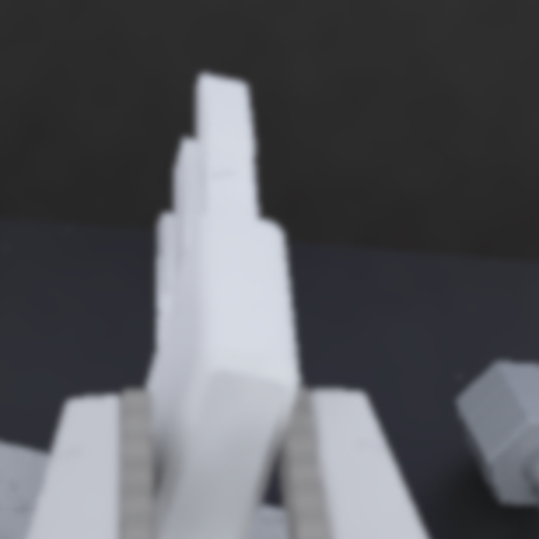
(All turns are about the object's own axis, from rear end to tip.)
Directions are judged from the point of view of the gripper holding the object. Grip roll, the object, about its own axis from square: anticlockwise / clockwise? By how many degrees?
clockwise, 15°
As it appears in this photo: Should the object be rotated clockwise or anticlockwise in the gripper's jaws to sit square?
anticlockwise
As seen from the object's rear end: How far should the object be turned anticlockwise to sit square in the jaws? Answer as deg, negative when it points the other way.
15
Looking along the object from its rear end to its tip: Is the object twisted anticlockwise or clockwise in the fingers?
clockwise
